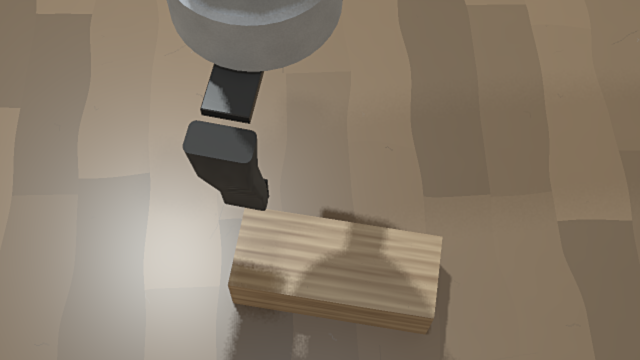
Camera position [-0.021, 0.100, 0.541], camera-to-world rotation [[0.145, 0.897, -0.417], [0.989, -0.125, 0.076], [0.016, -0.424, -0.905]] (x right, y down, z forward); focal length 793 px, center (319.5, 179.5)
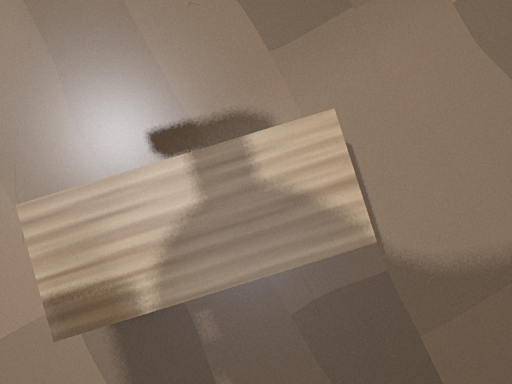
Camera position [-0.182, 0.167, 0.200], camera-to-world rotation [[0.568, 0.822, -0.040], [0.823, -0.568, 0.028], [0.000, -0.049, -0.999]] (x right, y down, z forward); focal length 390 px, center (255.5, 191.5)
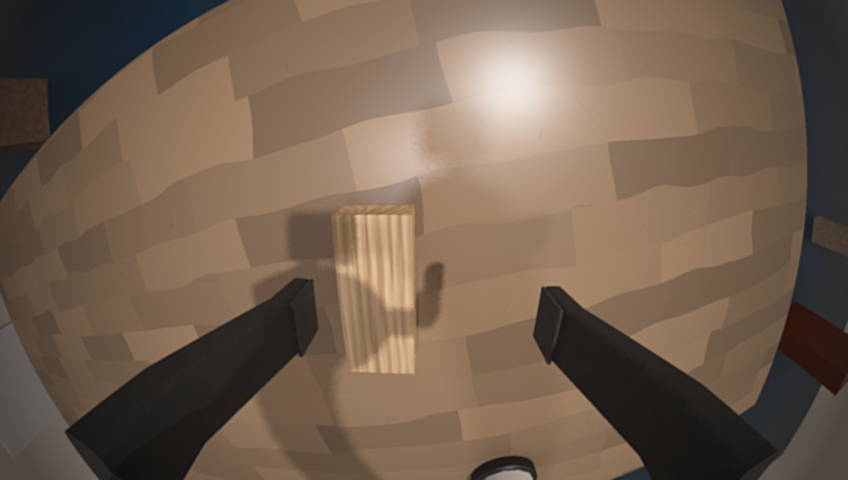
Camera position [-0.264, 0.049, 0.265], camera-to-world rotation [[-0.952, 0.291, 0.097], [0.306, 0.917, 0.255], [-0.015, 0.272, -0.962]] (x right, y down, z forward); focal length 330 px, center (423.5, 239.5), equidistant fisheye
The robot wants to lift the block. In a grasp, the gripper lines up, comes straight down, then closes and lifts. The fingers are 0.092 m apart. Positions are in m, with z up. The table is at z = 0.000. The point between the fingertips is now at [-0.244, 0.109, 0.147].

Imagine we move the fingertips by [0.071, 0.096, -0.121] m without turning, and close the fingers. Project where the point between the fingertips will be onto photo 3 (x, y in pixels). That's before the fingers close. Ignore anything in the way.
[383, 357]

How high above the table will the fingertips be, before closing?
0.026 m

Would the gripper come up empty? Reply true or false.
false

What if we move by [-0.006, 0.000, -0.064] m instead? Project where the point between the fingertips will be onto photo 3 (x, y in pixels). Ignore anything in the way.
[437, 256]

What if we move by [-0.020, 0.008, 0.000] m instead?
[478, 313]
